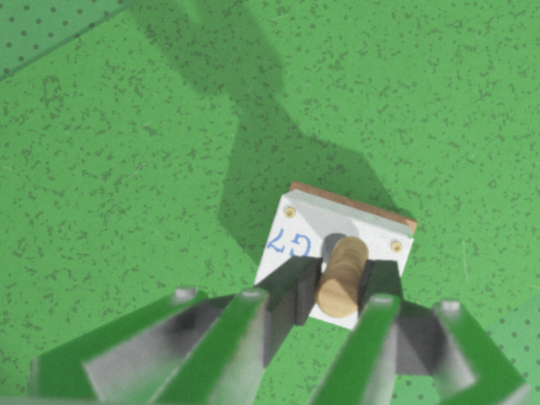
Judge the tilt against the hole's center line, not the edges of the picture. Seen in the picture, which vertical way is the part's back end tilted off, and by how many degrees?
Down, 3°
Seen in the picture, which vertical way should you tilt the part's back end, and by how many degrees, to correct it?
Up, 3°
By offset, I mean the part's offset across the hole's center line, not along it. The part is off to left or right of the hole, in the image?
Right
